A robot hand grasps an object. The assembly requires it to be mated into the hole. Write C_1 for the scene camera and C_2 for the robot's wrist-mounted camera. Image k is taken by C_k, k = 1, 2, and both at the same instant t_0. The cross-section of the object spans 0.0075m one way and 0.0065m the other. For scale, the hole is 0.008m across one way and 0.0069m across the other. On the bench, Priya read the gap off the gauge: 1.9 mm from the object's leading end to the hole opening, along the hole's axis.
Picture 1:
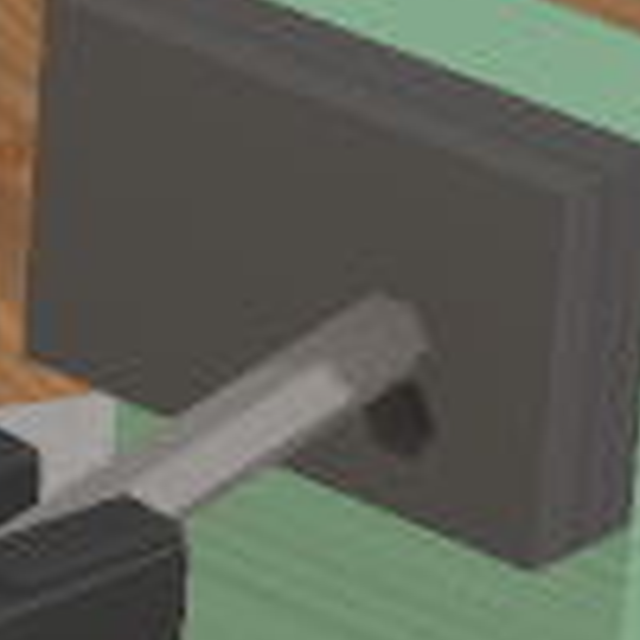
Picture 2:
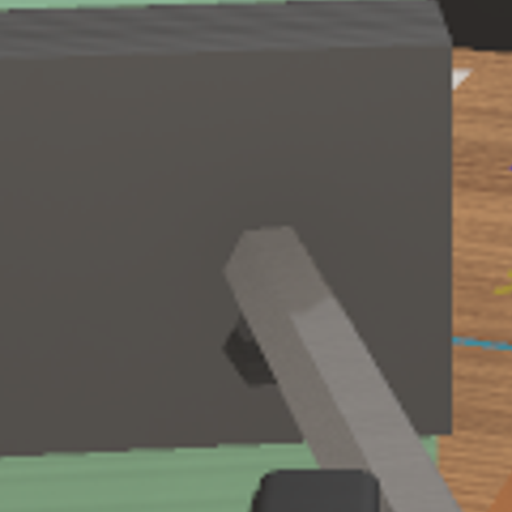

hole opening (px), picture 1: (398, 416)
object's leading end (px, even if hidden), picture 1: (392, 334)
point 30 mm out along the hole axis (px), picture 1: (160, 523)
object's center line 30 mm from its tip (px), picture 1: (201, 455)
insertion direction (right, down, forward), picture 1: [0.58, -0.24, 0.78]
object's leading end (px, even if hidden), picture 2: (268, 264)
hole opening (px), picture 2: (270, 346)
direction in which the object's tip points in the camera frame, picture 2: [-0.27, -0.46, 0.84]
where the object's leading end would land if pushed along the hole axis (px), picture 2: (267, 255)
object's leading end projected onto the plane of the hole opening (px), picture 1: (406, 328)
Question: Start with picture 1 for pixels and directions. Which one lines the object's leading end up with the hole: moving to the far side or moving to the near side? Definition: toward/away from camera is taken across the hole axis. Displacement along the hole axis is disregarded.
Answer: far side
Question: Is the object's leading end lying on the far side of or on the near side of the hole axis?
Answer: near side
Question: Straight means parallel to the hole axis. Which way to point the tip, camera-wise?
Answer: Toward the camera.
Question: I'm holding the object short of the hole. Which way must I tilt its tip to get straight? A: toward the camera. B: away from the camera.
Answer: A
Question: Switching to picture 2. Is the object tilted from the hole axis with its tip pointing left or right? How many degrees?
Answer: left, 9°
